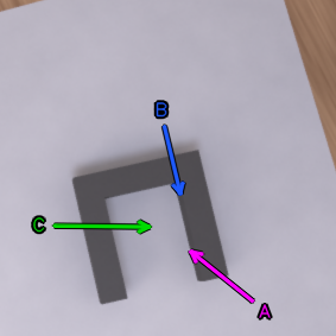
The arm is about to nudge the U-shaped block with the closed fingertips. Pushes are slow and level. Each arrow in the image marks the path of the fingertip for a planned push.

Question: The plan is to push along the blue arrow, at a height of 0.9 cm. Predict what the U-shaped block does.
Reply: It slides, and turns clockwise by about 20° (seen from above).
